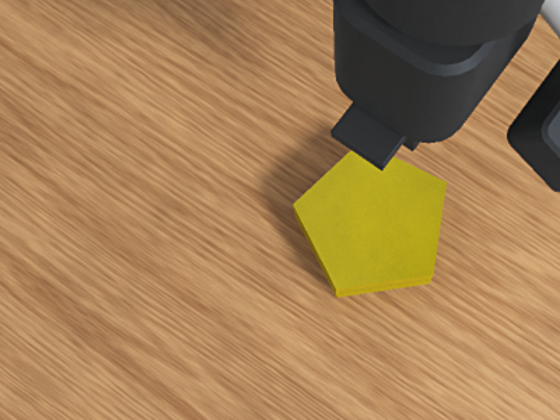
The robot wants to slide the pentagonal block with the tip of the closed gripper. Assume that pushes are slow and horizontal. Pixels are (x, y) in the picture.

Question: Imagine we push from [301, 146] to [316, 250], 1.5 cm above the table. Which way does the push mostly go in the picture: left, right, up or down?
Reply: down

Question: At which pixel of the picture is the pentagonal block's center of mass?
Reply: [373, 223]

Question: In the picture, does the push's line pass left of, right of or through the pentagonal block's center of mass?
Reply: Left of it

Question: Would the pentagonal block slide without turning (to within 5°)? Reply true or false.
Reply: false
